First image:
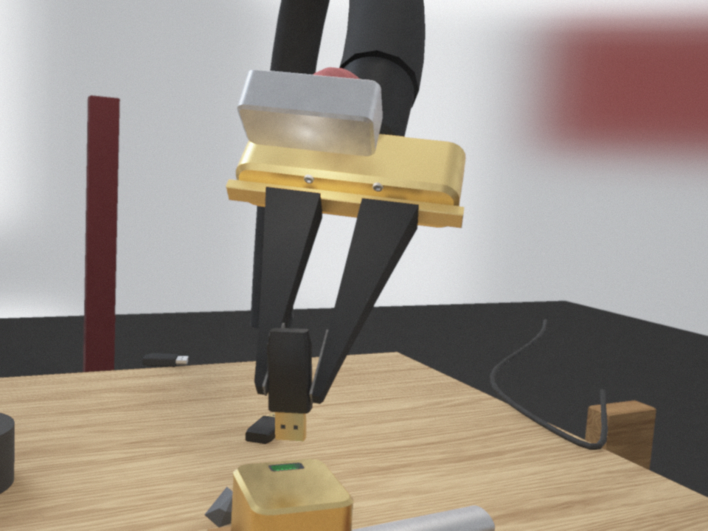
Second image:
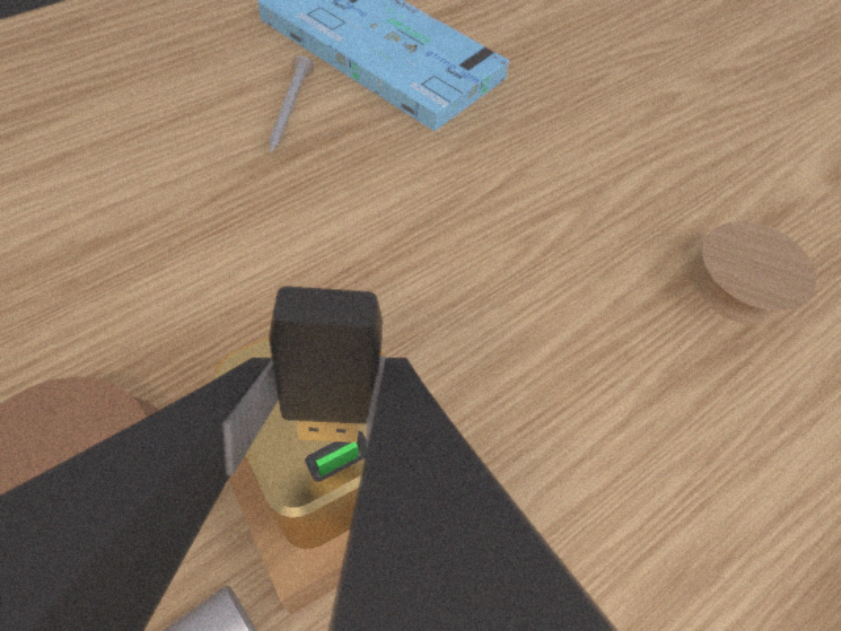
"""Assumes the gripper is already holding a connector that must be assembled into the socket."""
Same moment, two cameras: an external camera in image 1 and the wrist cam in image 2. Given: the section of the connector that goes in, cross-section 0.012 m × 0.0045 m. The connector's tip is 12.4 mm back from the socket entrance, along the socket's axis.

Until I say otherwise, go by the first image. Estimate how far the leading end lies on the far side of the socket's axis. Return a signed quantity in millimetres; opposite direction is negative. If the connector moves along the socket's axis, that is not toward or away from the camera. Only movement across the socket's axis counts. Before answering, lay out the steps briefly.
The first image: leading end at (290, 438), socket at (286, 467)
The second image: leading end at (328, 431), socket at (338, 455)
Let g be the gap along the axis, d the offset away from the first image's camera, and s the offset to the right in the first image
s ≈ 1.2 mm
In the first image it looks 11.1 mm out along the axis: 0.92 g + 0.38 d = 11.1
In the second image it looks 5.2 mm out along the axis: 0.36 g - 0.93 d - 0.01 s = 5.2
Solving: g = 12.4 mm, d = -0.8 mm
Answer: -0.8
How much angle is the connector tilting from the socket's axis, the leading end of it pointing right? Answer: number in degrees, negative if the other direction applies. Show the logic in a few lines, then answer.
Leading end at (290, 438)
30 mm back along its center line: (289, 366)
If it were straight, that would be at (294, 366)
The difference has a component of 4.8 px left
At about 2.5 px/mm, that's 4.8 / 2.5 = 1.9 mm
Its top leans asin(1.9 / 30) = 4° that way, so its leading end points right
Answer: +4
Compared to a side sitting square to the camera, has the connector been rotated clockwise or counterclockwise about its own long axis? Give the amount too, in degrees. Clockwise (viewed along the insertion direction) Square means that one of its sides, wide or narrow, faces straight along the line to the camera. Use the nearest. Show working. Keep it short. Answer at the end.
Across its leading end, its midline runs from (276, 437) to (305, 439)
Square to the camera, that would run from (276, 439) to (305, 438)
So it's rolled about 15° clockwise
Answer: Clockwise, 15°
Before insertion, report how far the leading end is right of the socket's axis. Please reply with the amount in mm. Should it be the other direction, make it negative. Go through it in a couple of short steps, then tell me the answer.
Leading end at (290, 438), socket at (286, 467)
Gap along the axis ≈ 12.4 mm
Pushed straight in, it lands at (289, 467)
Its miss has a component of 3.1 px right
Scale that way ≈ 2.46 px/mm
Offset = 3.1 / 2.46 = 1.3 mm
Answer: +1.3
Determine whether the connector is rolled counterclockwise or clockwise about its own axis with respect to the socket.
Clockwise
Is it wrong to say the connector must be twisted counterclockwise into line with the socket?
No
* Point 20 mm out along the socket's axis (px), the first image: (288, 419)
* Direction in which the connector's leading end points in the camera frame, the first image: [0.00, 0.99, 0.13]
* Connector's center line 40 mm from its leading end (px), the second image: (326, 324)
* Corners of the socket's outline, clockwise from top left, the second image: (308, 459), (358, 433), (368, 451), (317, 478)
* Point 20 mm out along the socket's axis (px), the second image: (332, 418)
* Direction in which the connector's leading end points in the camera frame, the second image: [-0.11, 0.56, 0.82]
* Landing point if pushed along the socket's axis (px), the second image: (332, 453)
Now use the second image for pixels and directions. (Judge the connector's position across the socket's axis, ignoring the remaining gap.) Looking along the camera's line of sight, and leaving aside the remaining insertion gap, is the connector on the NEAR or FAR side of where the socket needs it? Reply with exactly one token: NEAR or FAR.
FAR
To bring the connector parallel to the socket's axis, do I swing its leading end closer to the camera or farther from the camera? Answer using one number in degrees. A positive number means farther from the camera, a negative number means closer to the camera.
+1
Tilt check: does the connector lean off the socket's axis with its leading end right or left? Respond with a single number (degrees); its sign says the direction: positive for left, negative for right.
+4
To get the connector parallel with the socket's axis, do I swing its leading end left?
No
